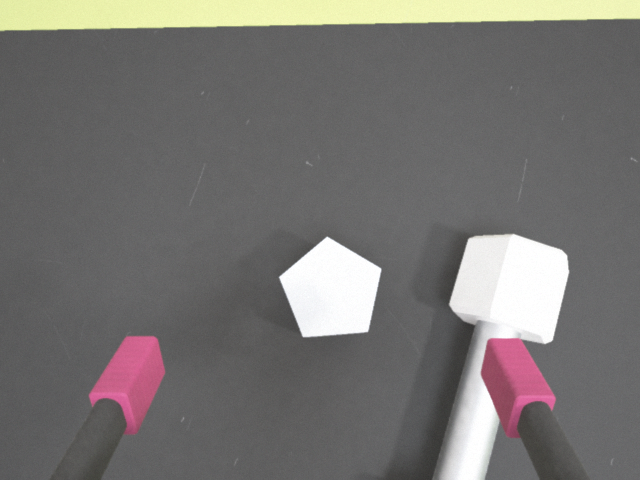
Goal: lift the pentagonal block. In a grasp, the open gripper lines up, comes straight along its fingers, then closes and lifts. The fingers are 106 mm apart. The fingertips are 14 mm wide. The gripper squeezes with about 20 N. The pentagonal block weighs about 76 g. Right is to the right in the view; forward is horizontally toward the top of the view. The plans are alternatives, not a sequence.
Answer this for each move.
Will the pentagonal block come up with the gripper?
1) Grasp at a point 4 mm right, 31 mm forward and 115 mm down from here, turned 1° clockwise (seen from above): Yes
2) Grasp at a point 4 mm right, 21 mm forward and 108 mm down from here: Yes
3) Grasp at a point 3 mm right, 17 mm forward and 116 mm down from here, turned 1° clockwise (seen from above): Yes
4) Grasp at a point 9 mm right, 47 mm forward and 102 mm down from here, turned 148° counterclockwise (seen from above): Yes
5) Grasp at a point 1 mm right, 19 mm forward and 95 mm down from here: Yes
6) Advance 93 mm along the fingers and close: No
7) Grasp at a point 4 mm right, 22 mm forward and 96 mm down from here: Yes
